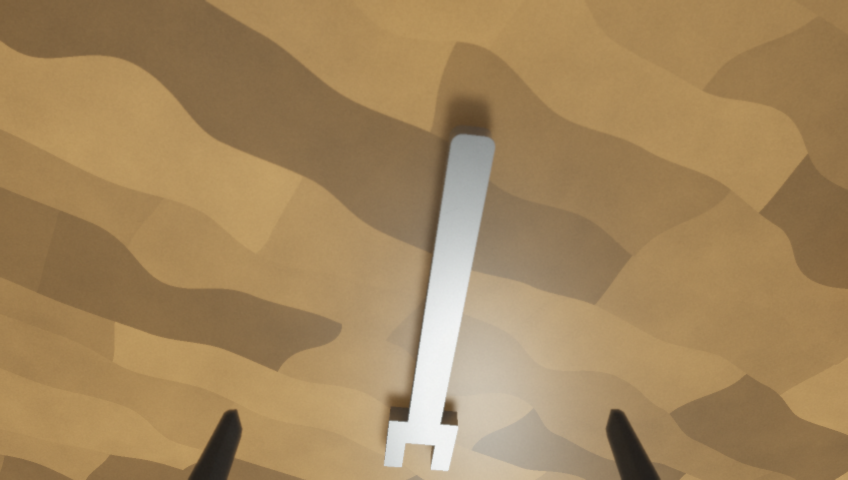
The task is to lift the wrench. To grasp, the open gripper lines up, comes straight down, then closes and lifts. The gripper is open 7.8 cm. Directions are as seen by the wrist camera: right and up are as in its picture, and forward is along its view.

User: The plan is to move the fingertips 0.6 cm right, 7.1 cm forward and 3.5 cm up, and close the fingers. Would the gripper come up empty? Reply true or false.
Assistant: false

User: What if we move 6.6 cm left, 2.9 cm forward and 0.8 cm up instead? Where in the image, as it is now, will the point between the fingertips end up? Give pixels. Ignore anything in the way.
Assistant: (177, 352)
